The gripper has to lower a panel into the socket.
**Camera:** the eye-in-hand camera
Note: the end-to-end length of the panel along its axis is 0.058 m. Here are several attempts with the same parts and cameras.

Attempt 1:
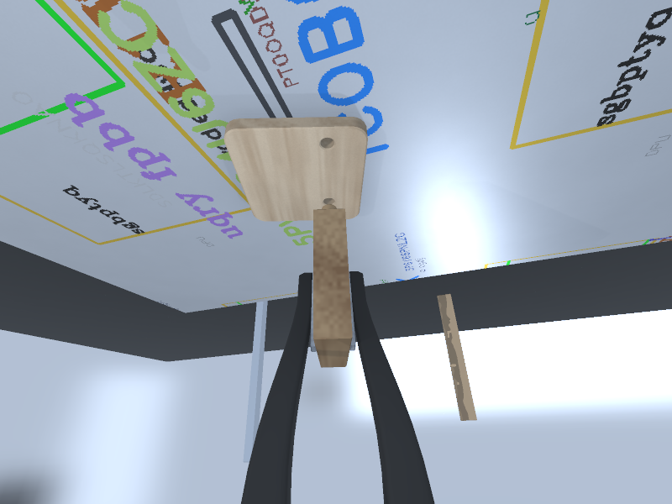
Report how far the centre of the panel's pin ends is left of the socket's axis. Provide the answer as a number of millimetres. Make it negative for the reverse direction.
0.0
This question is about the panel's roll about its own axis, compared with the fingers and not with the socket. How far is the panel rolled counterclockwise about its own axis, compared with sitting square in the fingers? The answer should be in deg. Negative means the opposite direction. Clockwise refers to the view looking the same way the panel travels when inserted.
0
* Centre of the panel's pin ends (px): (329, 235)
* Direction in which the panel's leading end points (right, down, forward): [-0.04, -0.88, 0.46]

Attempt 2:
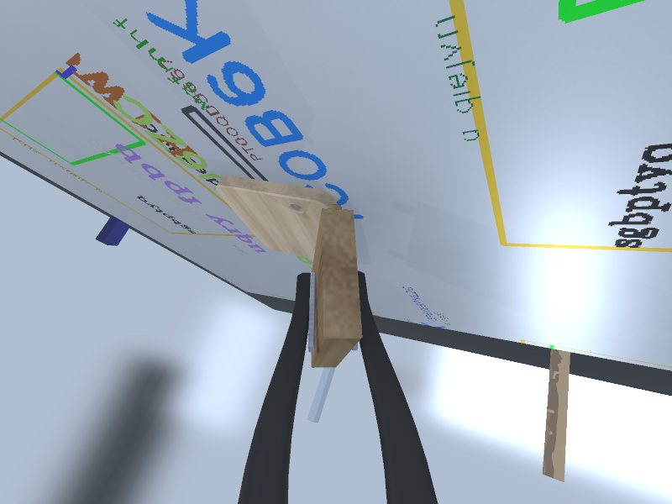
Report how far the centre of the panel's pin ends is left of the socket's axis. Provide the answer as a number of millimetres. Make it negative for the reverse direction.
-10.3
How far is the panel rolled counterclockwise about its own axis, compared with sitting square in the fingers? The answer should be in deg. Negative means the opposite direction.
-7
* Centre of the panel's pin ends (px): (328, 235)
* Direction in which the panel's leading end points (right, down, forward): [-0.04, -0.88, 0.46]

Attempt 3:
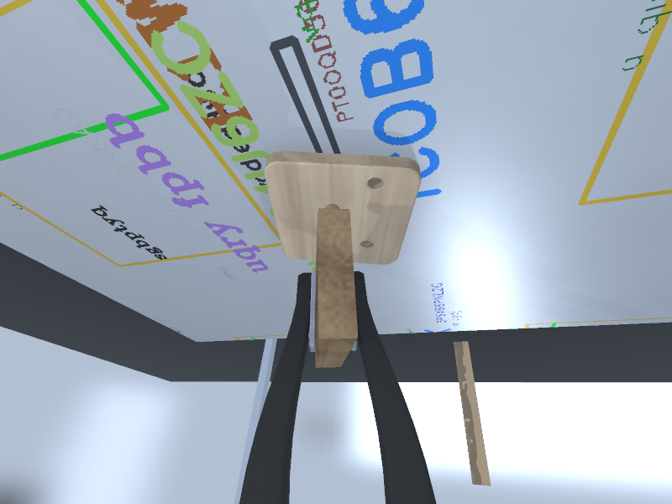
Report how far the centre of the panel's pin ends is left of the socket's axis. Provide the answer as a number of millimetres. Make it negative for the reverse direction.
20.2
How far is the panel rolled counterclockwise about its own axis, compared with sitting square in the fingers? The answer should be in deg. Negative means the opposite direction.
-4
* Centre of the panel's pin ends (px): (329, 235)
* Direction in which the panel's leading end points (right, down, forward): [-0.04, -0.88, 0.46]

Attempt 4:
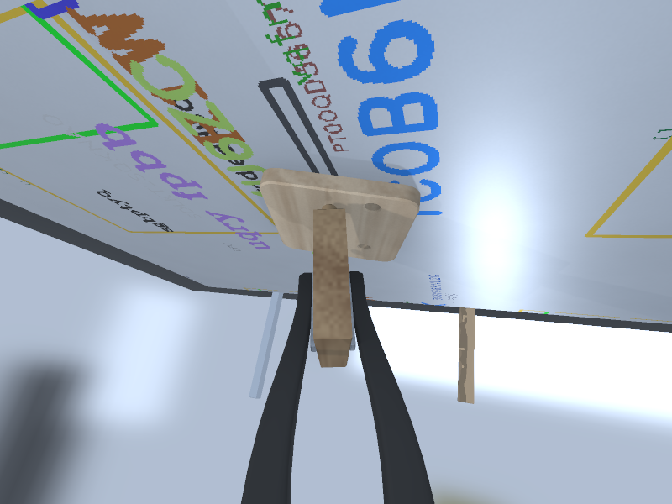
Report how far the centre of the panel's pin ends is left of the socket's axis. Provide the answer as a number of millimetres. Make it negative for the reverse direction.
18.2
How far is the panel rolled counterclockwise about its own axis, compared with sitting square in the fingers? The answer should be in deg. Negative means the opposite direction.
0
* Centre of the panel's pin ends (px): (329, 235)
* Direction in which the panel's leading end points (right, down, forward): [-0.04, -0.88, 0.46]

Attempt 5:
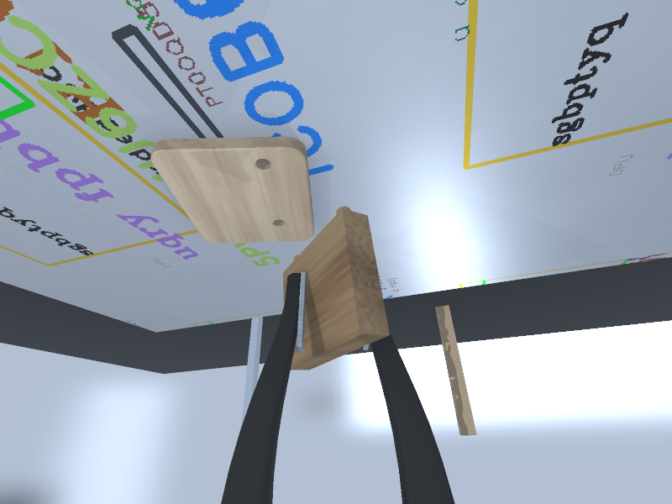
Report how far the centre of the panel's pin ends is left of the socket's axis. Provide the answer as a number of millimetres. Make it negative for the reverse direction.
-24.3
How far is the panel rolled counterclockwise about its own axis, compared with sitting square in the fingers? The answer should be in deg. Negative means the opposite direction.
-30
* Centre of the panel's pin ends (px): (318, 236)
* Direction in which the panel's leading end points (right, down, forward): [-0.11, -0.87, 0.47]

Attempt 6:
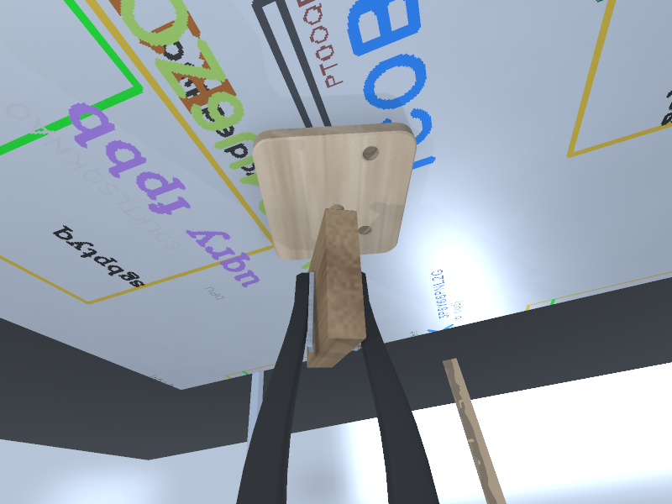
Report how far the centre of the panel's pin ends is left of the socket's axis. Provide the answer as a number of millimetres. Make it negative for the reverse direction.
22.2
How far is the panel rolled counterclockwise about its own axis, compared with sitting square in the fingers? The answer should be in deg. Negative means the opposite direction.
-11
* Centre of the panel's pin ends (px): (327, 235)
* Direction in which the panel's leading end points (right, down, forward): [-0.04, -0.88, 0.46]

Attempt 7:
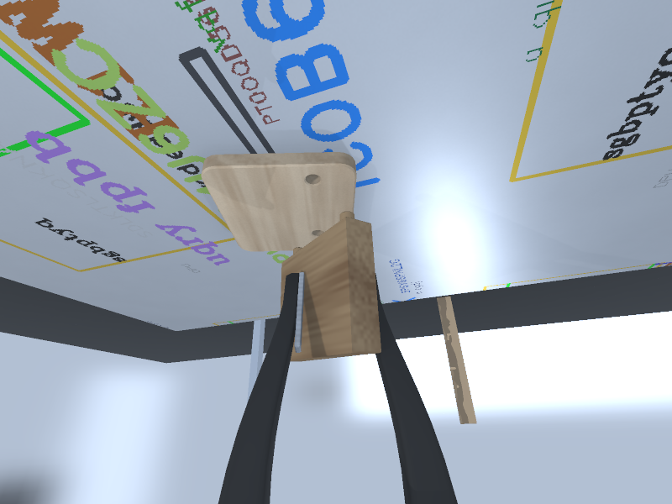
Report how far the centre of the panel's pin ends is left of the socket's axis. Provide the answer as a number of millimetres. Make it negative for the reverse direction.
-2.1
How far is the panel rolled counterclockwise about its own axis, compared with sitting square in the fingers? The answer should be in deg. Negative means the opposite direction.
-32
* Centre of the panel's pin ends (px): (320, 233)
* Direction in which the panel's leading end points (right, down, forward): [-0.03, -0.94, 0.35]
